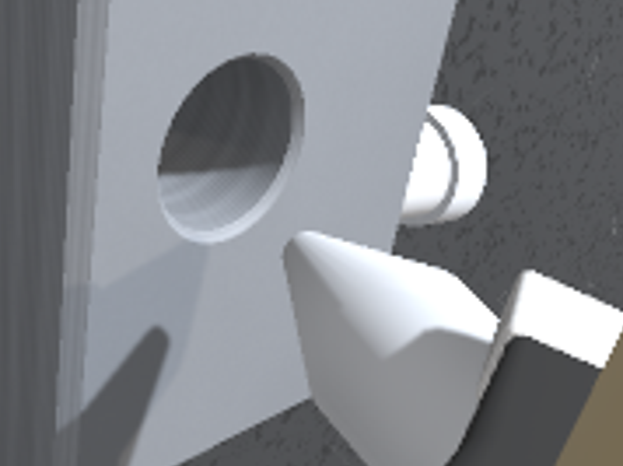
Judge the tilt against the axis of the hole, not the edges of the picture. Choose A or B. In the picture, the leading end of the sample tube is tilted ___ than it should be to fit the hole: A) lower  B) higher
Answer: B
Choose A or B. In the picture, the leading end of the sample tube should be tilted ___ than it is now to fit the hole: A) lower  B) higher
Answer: A
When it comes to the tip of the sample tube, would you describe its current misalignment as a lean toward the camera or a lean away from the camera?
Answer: Away
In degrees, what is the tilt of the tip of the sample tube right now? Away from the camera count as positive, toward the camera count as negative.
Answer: +14°
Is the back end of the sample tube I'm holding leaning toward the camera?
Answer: Yes.
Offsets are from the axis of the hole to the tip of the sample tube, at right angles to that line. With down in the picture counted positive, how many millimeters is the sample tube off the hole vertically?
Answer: 5.2 mm
